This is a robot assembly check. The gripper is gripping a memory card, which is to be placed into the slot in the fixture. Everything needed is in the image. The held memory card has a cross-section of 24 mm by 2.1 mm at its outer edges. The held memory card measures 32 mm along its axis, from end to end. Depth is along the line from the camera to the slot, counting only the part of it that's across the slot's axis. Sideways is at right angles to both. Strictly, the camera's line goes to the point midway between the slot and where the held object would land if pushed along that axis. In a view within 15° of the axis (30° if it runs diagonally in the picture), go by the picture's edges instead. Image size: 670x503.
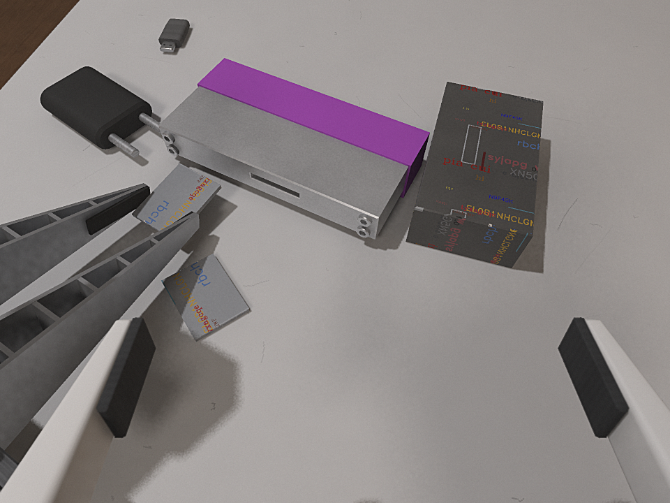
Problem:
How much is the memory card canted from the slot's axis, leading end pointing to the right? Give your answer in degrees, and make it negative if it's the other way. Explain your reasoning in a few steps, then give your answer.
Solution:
Leading end at [200, 175]
30 mm back along its center line: [156, 224]
If it were straight, that would be at [158, 222]
The difference has a component of 1.2 px to the left
At about 2.47 px/mm, that's 1.2 / 2.47 = 0.5 mm
Its rear end leans asin(0.5 / 30) = 1° that way, so its leading end points to the right
So: 1
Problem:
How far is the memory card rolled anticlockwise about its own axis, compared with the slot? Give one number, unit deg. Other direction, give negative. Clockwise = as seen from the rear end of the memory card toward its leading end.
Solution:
1
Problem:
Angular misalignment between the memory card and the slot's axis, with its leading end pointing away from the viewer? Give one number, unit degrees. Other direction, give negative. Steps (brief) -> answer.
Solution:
If it were straight, the memory card would be seen about 63° from end-on
It's seen about 71° from end-on
Its rear end leans 71 - 63 = 8° away from the viewer, so its leading end points toward the viewer
So: -8
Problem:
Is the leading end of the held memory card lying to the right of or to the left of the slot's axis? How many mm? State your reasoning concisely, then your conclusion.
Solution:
Leading end at [200, 175], slot at [274, 185]
Gap along the axis ≈ 9.9 mm
Pushed straight in, it lands at [213, 160]
Its miss has a component of 62.8 px to the left
Scale that way ≈ 2.27 px/mm
Offset = 62.8 / 2.27 = 27.7 mm
So: left, 27.7 mm
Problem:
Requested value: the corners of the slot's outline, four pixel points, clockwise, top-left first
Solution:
[249, 173], [298, 193], [299, 198], [250, 177]
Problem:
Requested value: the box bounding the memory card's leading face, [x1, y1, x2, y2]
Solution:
[179, 162, 221, 187]
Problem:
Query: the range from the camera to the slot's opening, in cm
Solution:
21.4 cm
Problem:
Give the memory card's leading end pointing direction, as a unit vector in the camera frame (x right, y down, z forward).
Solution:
[0.53, -0.76, 0.37]
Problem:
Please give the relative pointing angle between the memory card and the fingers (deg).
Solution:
22°
